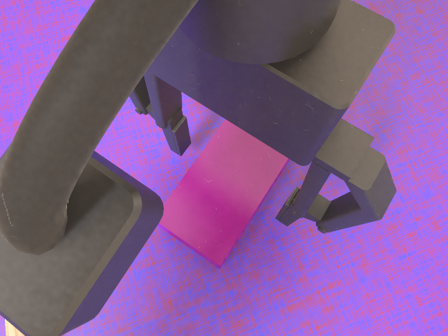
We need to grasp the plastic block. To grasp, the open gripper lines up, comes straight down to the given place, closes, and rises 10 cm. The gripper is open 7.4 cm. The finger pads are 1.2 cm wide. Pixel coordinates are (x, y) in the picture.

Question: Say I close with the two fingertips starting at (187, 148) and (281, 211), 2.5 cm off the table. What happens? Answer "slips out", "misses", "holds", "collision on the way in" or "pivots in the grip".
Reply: holds
